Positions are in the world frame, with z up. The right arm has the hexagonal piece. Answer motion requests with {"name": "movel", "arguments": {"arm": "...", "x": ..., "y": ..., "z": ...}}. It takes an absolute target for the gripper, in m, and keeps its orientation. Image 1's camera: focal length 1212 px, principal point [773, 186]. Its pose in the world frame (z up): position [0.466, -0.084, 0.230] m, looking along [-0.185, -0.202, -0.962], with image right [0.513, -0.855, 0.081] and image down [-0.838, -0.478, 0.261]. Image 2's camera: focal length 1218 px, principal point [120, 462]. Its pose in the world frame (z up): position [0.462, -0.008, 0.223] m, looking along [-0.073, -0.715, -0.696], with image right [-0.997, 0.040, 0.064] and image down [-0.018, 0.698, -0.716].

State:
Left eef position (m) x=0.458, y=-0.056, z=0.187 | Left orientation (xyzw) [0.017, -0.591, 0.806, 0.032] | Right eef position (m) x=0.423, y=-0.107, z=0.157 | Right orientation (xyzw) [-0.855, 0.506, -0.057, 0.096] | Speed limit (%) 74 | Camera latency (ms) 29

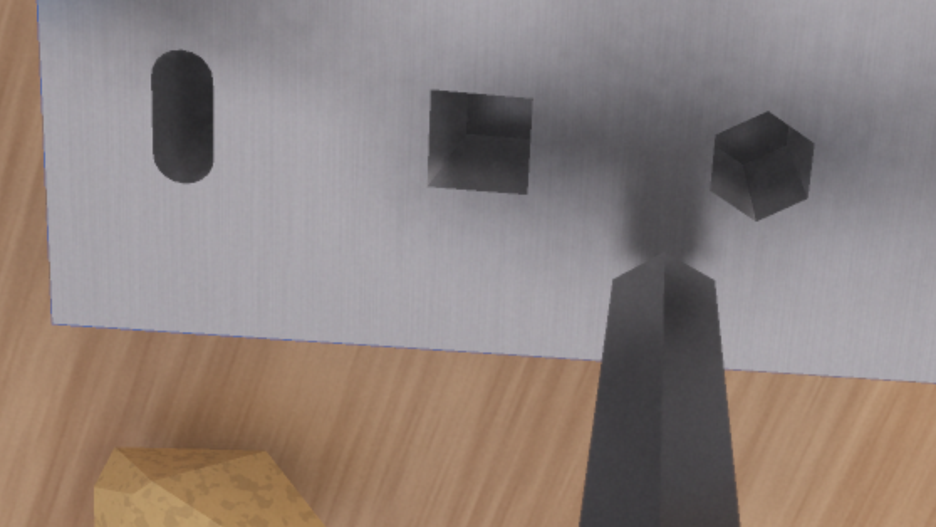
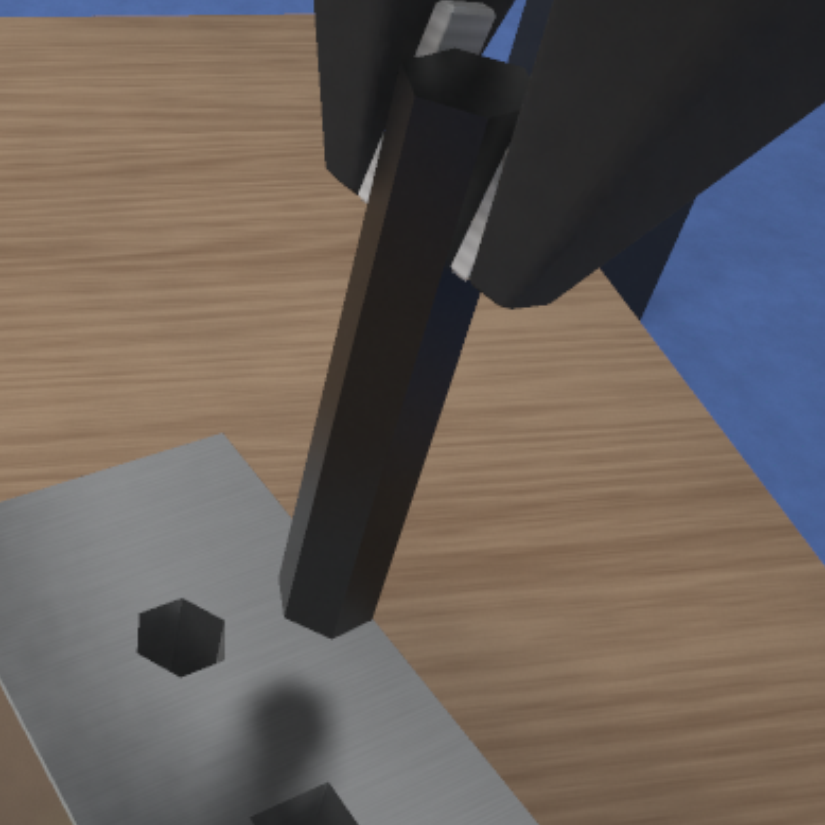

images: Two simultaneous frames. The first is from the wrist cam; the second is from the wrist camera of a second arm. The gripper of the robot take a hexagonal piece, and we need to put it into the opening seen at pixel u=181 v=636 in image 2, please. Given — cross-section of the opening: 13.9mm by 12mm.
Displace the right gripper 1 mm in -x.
{"name": "movel", "arguments": {"arm": "right", "x": 0.422, "y": -0.107, "z": 0.157}}
